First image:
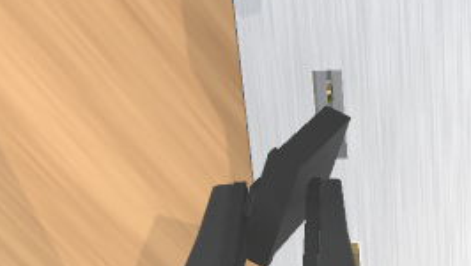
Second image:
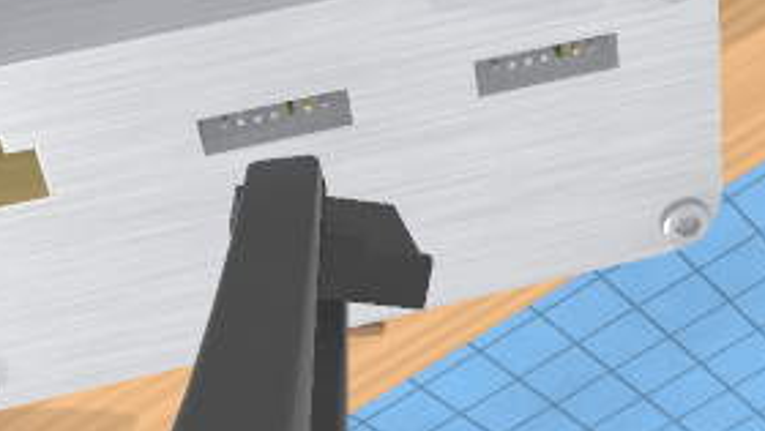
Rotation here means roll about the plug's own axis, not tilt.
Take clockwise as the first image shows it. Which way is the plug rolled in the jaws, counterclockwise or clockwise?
Clockwise

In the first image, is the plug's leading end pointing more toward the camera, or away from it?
Away
